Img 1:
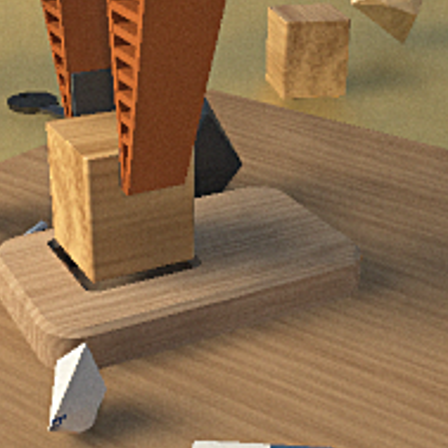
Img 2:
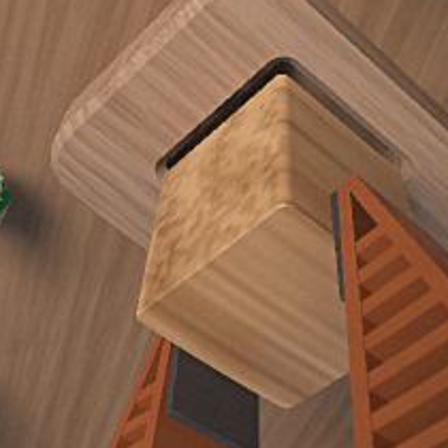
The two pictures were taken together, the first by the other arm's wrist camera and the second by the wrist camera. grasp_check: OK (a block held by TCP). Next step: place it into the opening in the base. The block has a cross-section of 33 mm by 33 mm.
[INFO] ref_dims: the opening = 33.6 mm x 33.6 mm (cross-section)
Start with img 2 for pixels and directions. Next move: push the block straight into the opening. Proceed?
Yes. It's lined up and straight, so slide it straight in.
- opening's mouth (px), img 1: [123, 252]
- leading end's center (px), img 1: [123, 247]
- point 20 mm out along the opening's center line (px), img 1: [121, 192]
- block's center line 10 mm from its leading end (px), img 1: [122, 218]
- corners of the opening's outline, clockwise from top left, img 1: [52, 241], [150, 220], [197, 263], [92, 289]
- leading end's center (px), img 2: [283, 177]
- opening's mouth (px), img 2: [284, 171]
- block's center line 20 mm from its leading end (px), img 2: [284, 245]
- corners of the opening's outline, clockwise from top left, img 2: [160, 170], [283, 62], [407, 168], [285, 263]
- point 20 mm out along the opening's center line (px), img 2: [285, 238]
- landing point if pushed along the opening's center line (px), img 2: [282, 172]
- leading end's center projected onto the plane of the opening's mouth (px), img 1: [123, 253]
